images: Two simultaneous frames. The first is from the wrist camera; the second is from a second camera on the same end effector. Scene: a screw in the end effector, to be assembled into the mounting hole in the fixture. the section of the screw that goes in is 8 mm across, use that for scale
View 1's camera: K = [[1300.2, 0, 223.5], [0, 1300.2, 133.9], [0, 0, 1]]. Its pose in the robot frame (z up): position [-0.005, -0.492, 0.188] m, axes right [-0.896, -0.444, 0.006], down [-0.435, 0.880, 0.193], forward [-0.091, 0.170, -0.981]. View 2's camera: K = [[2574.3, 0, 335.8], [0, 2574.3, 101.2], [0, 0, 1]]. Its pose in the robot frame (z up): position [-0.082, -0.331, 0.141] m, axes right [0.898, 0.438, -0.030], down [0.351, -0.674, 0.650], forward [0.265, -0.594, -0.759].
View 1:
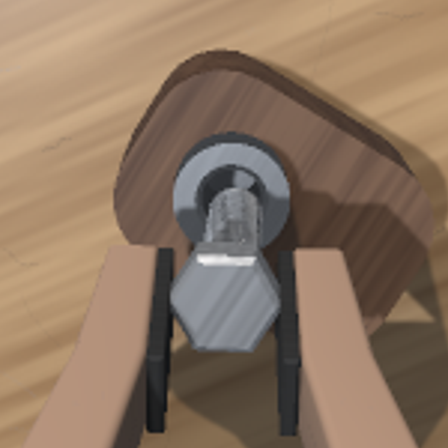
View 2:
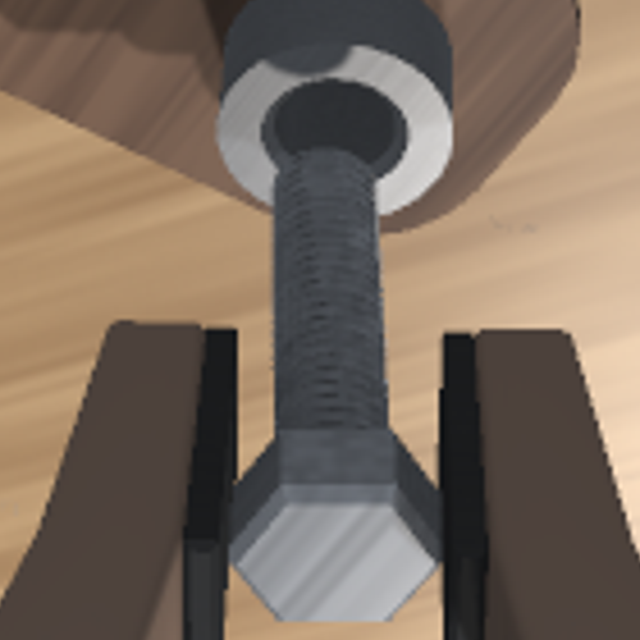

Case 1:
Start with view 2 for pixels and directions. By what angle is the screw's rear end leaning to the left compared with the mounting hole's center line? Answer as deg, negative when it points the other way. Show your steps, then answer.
Tip at [324, 186]
30 mm back along its center line: [333, 476]
If it were straight, that would be at [309, 493]
The difference has a component of 23.6 px to the right
At about 15.23 px/mm, that's 23.6 / 15.23 = 1.5 mm
Its rear end leans asin(1.5 / 30) = 3° that way, so its tip points to the left
Answer: -3

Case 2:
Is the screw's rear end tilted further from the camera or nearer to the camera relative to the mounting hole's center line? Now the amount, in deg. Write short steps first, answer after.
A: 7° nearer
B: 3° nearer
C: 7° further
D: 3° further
If it were straight, the screw would be seen about 42° from end-on
It's seen about 39° from end-on
Its rear end leans 42 - 39 = 3° nearer to the camera, so its tip points further from the camera
Answer: B

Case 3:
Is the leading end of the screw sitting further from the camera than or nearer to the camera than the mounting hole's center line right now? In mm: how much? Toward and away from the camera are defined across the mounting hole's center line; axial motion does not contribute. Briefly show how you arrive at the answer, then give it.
View 2: tip at [324, 186], mounting hole at [334, 135]
View 1: tip at [236, 211], mounting hole at [231, 200]
Let g be the gap along the axis, d the offset away from view 2's camera, and s the offset to the right in view 2
s ≈ -0.6 mm
In view 2 it looks 3.9 mm out along the axis: 0.66 g + 0.75 d = 3.9
In view 1 it looks 1.7 mm out along the axis: 0.24 g - 0.97 d - 0.09 s = 1.7
Solving: g = 6.1 mm, d = -0.2 mm
Answer: Nearer, 0.2 mm
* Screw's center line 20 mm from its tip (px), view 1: [230, 257]
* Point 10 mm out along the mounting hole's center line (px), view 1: [232, 217]
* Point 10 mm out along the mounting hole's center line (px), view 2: [330, 224]
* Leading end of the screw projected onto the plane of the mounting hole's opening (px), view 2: [326, 132]
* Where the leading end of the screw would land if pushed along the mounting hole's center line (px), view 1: [235, 202]

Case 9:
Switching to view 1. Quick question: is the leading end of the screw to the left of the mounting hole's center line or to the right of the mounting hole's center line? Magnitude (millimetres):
Right, 0.6 mm

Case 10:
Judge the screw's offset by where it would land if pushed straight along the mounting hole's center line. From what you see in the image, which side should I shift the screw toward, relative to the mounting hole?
The left

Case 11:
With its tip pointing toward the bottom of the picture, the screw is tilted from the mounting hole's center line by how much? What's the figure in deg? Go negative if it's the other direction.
-3

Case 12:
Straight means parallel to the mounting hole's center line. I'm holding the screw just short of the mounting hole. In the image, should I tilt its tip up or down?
Down
